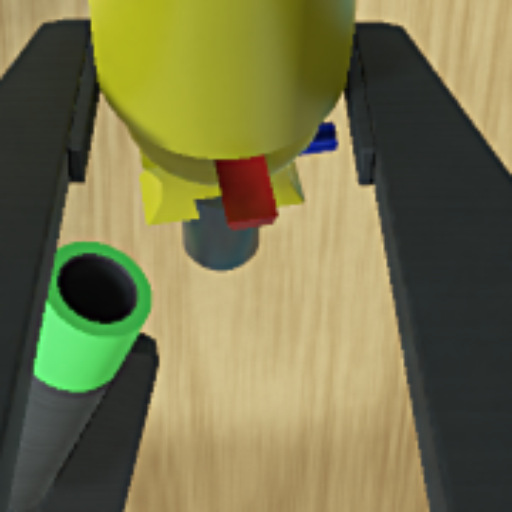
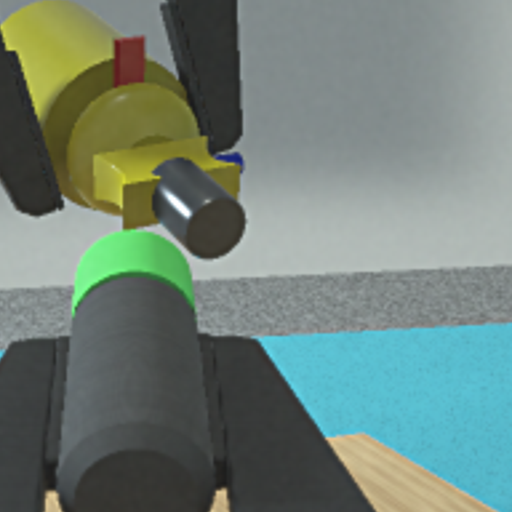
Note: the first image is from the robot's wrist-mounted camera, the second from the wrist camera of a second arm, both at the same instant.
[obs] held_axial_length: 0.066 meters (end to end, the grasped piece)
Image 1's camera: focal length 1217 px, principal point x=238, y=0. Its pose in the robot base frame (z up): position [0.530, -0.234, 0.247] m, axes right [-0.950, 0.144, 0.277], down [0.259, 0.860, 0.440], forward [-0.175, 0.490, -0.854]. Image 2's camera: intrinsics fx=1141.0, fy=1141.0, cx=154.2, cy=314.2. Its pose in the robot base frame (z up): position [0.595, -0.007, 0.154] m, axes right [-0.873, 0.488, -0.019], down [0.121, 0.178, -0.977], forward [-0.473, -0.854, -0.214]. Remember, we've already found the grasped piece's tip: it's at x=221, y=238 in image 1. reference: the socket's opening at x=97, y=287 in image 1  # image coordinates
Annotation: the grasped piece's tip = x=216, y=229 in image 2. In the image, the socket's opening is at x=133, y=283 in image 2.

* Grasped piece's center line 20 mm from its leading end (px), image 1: x=221, y=139
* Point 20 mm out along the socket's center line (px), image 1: x=152, y=184
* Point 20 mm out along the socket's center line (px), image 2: x=133, y=221
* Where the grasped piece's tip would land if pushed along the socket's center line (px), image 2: x=223, y=272
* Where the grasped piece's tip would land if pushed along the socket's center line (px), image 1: x=182, y=303
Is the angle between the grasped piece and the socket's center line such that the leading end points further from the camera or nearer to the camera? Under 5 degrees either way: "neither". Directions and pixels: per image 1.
Further
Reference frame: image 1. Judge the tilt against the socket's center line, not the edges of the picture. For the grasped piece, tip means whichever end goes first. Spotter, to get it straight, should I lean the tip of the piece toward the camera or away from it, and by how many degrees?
Toward the camera, 17°
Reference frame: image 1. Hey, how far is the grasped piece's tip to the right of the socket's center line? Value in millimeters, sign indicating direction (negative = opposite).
10.3
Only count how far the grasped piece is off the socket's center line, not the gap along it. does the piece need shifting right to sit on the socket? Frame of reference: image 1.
no
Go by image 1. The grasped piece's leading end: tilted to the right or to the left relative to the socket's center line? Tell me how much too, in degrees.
Right, 17 degrees
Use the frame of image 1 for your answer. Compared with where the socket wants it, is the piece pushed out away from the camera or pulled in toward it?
Pushed out
